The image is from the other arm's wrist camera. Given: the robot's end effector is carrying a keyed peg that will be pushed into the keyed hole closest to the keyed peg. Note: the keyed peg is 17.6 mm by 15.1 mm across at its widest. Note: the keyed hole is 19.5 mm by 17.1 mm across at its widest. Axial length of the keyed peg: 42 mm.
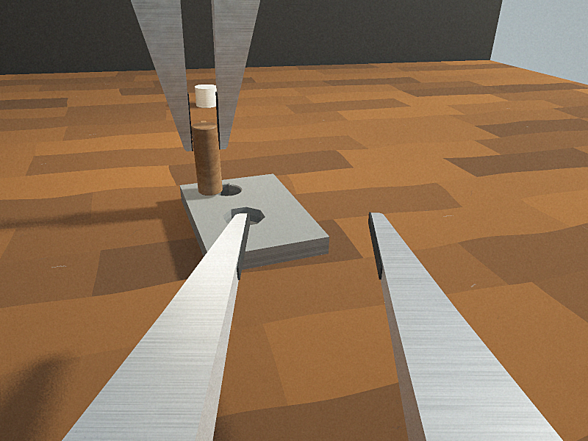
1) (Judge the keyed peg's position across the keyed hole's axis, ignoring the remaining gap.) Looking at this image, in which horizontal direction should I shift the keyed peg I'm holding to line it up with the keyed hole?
To the right.

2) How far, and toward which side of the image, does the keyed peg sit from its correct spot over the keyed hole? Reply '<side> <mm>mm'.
left 10.8mm

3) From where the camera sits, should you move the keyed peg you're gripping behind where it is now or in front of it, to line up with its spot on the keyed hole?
Behind

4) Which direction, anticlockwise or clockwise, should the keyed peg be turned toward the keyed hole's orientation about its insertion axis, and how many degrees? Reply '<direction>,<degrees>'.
anticlockwise,7

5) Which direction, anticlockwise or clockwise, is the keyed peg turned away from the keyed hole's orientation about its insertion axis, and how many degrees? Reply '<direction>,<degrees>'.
clockwise,7

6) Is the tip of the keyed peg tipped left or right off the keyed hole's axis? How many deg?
Right, 2°

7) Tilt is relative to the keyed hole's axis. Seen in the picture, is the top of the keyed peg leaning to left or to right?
left

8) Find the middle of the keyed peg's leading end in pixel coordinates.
(210, 190)

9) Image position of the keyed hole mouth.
(227, 190)

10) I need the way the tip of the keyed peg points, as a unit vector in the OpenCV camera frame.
[0.00, 0.88, 0.47]

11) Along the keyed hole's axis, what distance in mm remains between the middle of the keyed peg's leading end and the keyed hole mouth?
1.8 mm

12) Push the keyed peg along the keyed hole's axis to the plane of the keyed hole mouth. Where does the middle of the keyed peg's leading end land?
(210, 193)
